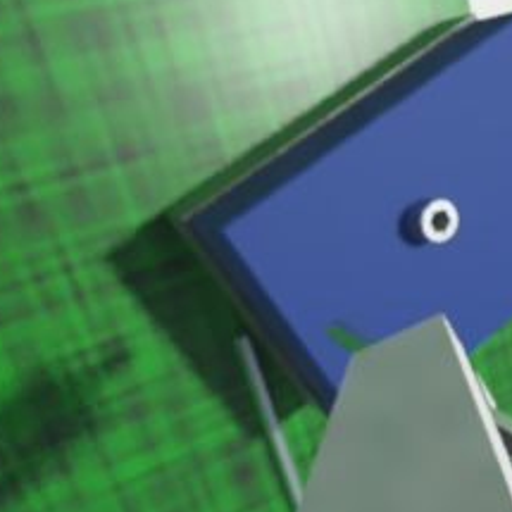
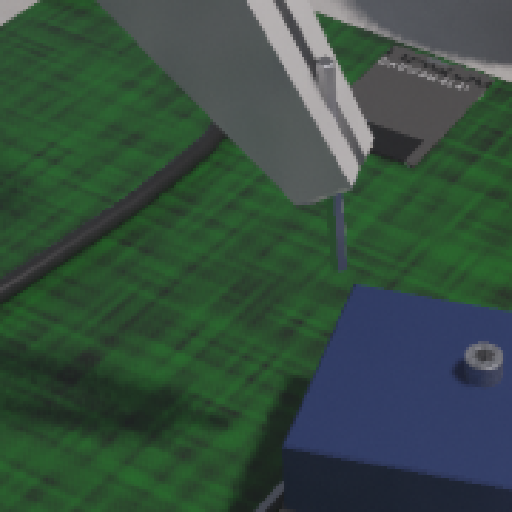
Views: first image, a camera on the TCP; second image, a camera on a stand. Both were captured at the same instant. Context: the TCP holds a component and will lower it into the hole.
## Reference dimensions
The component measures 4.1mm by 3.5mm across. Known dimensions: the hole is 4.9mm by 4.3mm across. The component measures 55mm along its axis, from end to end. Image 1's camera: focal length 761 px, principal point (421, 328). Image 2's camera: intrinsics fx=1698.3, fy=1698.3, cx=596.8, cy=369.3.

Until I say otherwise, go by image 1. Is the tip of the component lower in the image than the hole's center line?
Yes
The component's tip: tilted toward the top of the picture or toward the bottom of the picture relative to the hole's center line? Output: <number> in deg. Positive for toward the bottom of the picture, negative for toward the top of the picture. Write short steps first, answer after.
Tip at (336, 329)
30 mm back along its center line: (428, 385)
If it were straight, that would be at (424, 374)
The difference has a component of 10.4 px toward the bottom of the picture
At about 7.15 px/mm, that's 10.4 / 7.15 = 1.5 mm
Its rear end leans asin(1.5 / 30) = 3° that way, so its tip points toward the top of the picture
Answer: -3
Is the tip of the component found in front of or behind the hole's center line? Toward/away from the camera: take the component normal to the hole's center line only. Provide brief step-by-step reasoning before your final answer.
Image 1: tip at (336, 329), hole at (440, 221)
Image 2: tip at (339, 266), hole at (484, 354)
Let g be the gap along the axis, d the offset away from image 1's camera, and s the offset downward in image 1
s ≈ 24.8 mm
In image 1 it looks -14.6 mm out along the axis: 0.53 g + 0.84 d - 0.13 s = -14.6
In image 2 it looks 17.9 mm out along the axis: 0.74 g - 0.6 d - 0.31 s = 17.9
Solving: g = 15.6 mm, d = -23.4 mm
Answer: In front
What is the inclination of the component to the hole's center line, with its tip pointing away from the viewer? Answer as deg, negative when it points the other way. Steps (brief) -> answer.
Tip at (336, 329)
30 mm back along its center line: (428, 385)
If it were straight, that would be at (424, 374)
The difference has a component of 7.8 px away from the viewer
At about 5.97 px/mm, that's 7.8 / 5.97 = 1.3 mm
Its rear end leans asin(1.3 / 30) = 2° that way, so its tip points toward the viewer
Answer: -2
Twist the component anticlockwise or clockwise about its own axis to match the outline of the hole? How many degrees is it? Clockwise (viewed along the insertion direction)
Hard to tell from this view: probably between 32° clockwise and 1° anticlockwise. A closer look or another angle would help.
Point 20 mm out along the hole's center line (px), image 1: (498, 231)
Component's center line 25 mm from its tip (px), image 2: (333, 179)
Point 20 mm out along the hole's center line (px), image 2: (487, 286)
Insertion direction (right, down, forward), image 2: [-0.08, 0.73, 0.68]
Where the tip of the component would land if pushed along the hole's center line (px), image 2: (340, 319)
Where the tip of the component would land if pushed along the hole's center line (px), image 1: (302, 312)
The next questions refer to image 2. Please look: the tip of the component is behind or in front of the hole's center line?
Behind
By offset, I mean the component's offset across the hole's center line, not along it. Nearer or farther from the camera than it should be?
farther
